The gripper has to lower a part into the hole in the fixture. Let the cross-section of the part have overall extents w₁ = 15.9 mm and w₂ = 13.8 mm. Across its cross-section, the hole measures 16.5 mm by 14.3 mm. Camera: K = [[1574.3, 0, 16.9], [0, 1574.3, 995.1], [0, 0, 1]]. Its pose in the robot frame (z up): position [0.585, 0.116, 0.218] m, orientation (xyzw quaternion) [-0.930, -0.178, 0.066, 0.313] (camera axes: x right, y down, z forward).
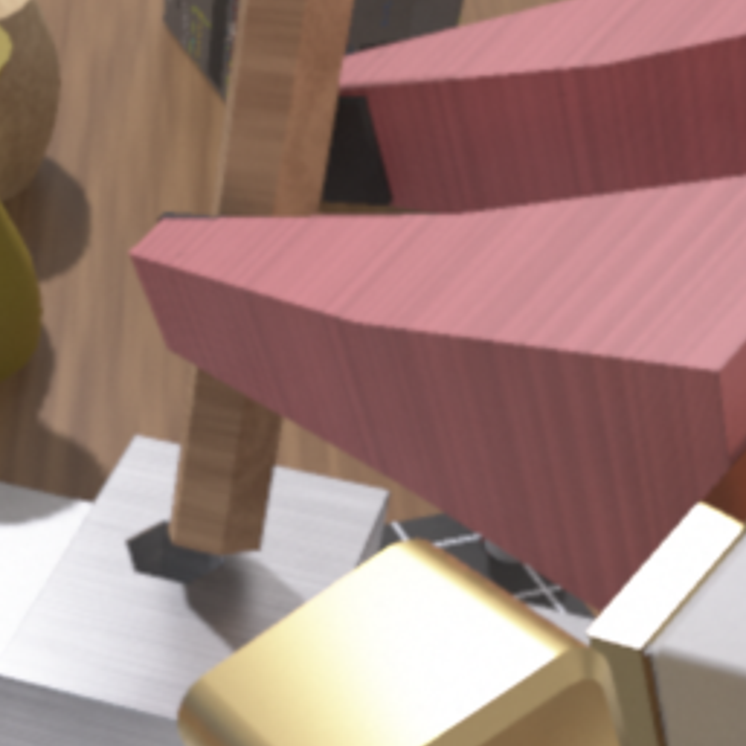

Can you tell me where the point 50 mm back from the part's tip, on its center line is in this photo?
[267, 186]
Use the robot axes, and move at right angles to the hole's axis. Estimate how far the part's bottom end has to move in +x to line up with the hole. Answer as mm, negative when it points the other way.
-6.6
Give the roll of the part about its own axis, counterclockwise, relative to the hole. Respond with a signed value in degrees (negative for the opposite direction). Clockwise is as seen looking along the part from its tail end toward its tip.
-8
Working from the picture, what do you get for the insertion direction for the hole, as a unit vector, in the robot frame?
[0.00, 0.00, -1.00]
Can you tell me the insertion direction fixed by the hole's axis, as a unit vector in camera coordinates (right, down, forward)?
[0.01, 0.61, 0.80]
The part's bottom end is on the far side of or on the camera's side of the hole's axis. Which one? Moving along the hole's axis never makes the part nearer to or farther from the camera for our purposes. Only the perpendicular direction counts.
Camera's side
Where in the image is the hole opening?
[174, 551]
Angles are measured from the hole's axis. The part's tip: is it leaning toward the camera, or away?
toward
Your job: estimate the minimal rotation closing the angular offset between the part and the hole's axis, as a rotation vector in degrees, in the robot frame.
[20, 2, 0]
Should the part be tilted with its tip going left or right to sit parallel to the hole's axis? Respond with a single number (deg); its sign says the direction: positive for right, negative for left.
3
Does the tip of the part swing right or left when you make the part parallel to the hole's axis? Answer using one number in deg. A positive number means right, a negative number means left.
3
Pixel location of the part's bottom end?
[214, 539]
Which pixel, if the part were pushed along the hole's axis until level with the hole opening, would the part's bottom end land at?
[211, 564]
